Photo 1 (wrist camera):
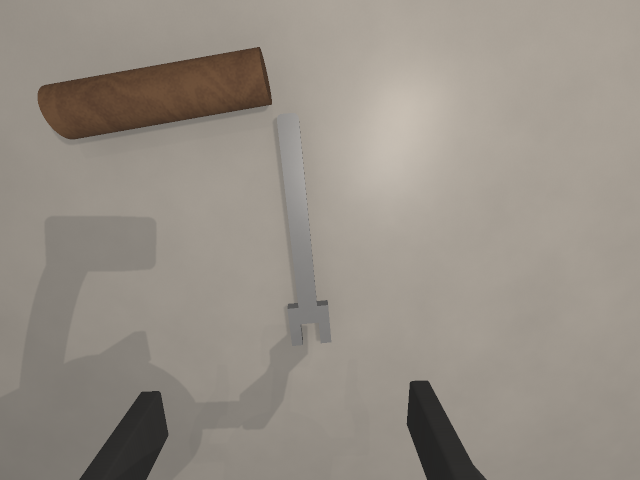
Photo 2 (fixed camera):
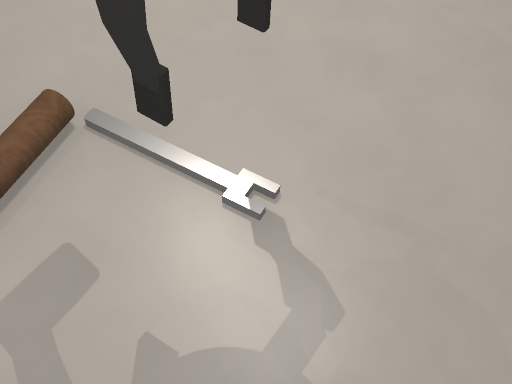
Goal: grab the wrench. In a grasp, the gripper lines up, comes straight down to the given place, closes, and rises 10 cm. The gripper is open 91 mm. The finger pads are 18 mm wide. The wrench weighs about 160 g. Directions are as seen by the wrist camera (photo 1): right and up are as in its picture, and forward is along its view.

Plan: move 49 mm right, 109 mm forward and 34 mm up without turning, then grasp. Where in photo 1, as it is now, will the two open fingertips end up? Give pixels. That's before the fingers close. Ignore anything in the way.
(307, 282) and (431, 278)

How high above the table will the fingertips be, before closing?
4 mm

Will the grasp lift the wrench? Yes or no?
No
